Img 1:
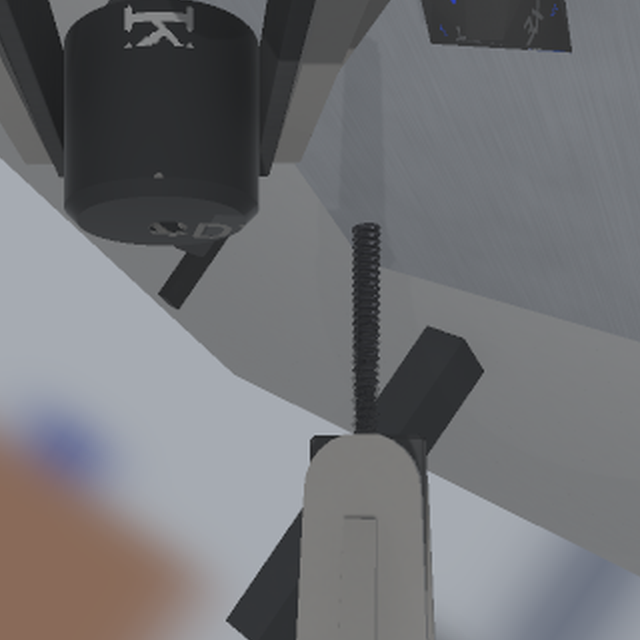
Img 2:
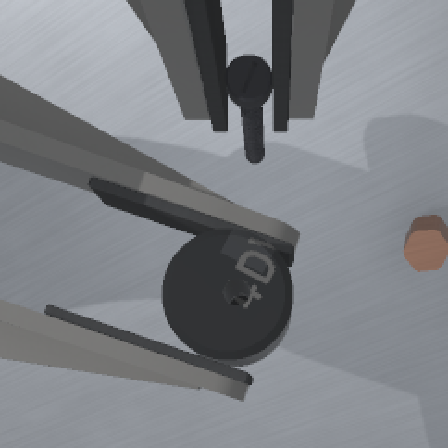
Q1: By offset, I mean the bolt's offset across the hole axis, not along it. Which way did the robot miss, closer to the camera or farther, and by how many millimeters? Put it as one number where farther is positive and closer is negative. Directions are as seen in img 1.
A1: -2.1 mm
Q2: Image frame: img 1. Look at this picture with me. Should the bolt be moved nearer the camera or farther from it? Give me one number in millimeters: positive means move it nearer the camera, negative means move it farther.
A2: -2.1 mm
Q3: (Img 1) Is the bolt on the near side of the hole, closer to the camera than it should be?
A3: Yes
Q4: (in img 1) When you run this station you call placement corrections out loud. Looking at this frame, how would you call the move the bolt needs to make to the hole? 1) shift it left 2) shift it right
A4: 1
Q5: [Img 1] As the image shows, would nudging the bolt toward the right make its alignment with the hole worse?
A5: Yes
